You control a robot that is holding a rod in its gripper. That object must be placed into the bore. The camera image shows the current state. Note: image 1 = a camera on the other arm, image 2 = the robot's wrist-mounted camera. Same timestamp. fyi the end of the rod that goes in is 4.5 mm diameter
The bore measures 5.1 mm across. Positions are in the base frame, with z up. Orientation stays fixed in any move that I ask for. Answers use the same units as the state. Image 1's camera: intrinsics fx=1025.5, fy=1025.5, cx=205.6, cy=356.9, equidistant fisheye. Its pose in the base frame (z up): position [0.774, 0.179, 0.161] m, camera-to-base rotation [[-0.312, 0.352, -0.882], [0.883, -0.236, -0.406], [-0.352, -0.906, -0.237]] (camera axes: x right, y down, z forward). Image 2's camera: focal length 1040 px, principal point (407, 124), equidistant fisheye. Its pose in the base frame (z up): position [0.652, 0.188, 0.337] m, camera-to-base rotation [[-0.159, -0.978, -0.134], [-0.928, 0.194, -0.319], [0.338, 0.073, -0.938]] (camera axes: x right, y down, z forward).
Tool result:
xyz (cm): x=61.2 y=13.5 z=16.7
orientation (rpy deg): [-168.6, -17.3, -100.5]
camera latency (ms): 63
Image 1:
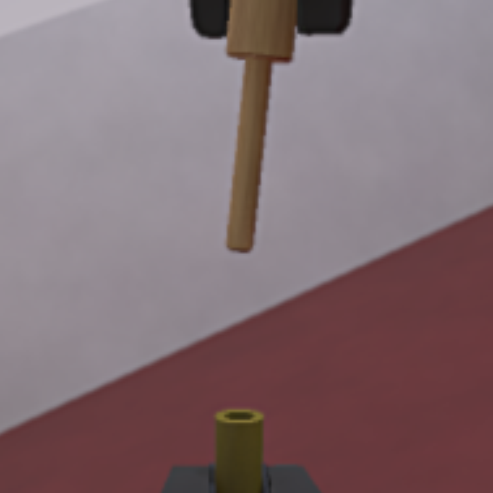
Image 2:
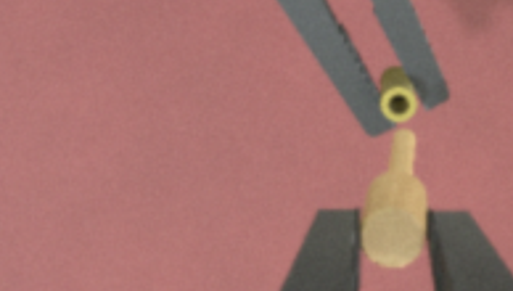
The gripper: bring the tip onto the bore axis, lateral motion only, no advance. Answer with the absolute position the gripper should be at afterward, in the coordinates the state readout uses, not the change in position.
x=61.2 y=13.5 z=16.7
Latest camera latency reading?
63 ms
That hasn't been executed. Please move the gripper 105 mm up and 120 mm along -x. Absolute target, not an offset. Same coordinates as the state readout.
x=49.2 y=13.5 z=27.2
